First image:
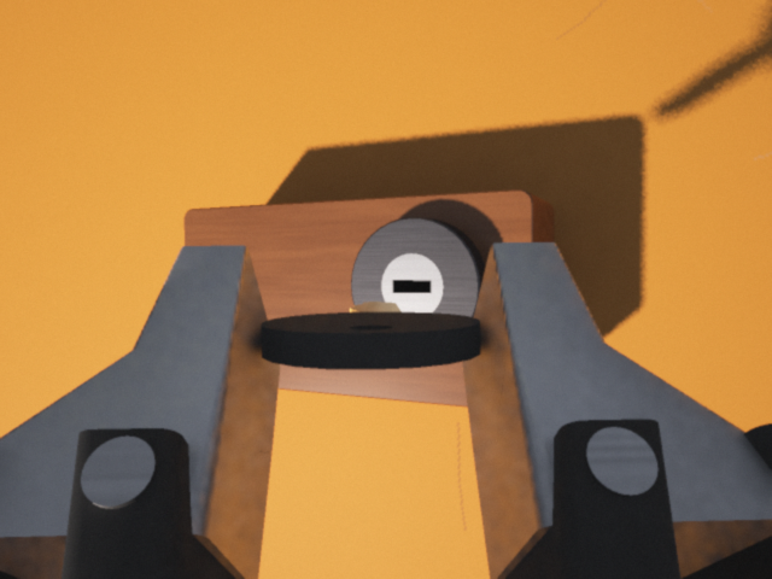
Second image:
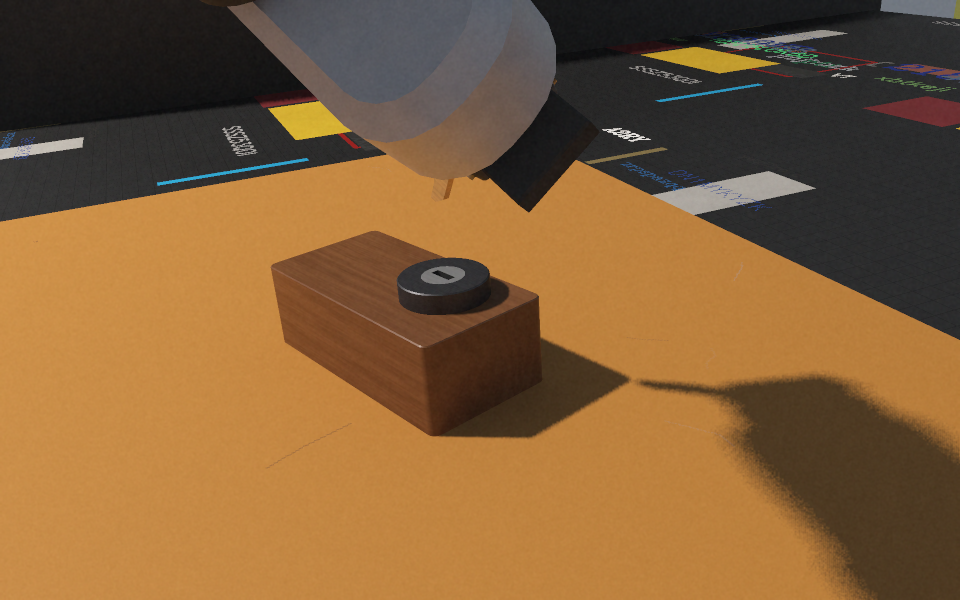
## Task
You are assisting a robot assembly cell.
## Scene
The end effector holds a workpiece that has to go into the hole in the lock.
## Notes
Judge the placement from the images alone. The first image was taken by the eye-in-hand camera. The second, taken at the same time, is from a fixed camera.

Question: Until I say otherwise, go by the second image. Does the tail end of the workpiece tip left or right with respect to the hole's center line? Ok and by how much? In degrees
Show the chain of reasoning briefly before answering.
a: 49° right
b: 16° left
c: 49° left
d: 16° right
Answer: Leading end at (435, 198)
10 mm back along its center line: (442, 172)
If it were straight, that would be at (432, 166)
The difference has a component of 9.1 px right
At about 3.4 px/mm, that's 9.1 / 3.4 = 2.7 mm
Its tail end leans asin(2.7 / 10) = 16° that way, so its leading end points left
Answer: d
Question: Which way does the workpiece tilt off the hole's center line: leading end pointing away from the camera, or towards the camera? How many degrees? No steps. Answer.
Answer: Away, 21°
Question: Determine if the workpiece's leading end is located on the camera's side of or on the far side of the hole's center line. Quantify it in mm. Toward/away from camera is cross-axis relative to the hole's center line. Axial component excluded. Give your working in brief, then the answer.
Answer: The second image: leading end at (435, 198), hole at (443, 275)
The first image: leading end at (371, 308), hole at (411, 286)
Let g be the gap along the axis, d the offset away from the second image's camera, and s the offset to the right in the second image
s ≈ 0.0 mm
In the second image it looks 23.0 mm out along the axis: 0.92 g + 0.39 d = 23.0
In the first image it looks 2.6 mm across the axis (down is positive): -0.7 d - 0.72 s = 2.6
Solving: g = 26.6 mm, d = -3.7 mm
Answer: Camera's side, 3.7 mm
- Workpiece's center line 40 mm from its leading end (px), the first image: (371, 337)
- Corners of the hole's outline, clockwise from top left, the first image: (392, 280), (431, 280), (431, 293), (392, 292)
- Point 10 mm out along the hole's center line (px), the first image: (393, 289)
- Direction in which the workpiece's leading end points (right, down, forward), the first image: [-0.03, -0.04, 1.00]
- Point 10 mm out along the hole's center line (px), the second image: (440, 245)
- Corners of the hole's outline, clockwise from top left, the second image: (431, 272), (438, 270), (455, 277), (448, 280)
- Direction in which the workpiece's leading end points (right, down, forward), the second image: [-0.23, 0.70, 0.68]
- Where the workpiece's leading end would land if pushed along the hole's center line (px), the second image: (443, 279)
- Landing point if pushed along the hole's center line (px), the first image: (425, 297)
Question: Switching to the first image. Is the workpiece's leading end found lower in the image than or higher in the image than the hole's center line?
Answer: Lower
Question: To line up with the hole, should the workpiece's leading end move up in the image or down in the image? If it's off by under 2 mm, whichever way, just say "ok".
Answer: Up
